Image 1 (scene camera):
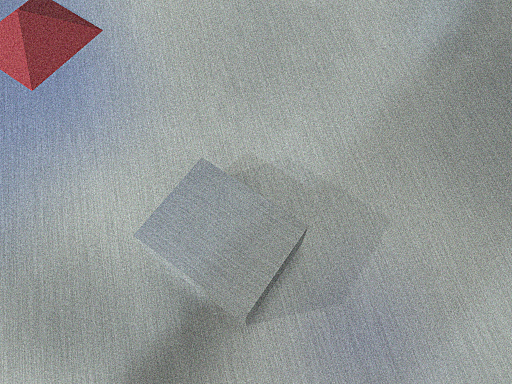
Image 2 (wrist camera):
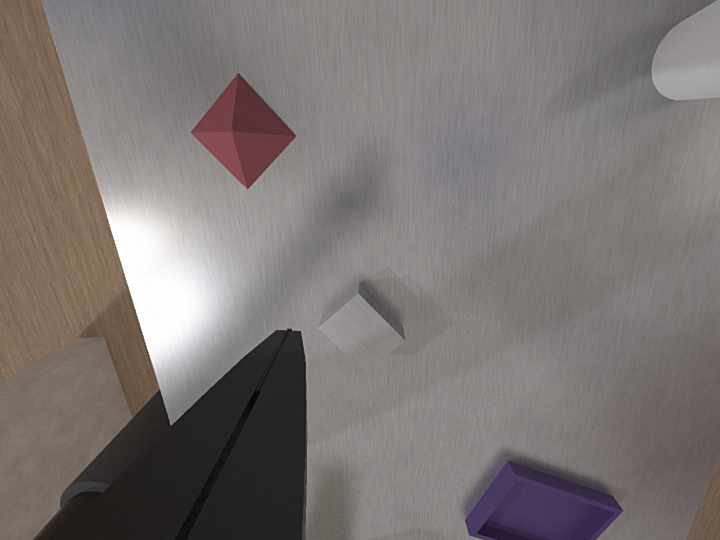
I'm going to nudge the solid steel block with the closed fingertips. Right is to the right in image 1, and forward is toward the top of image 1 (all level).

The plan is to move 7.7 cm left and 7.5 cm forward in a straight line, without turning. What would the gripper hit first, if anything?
Nothing
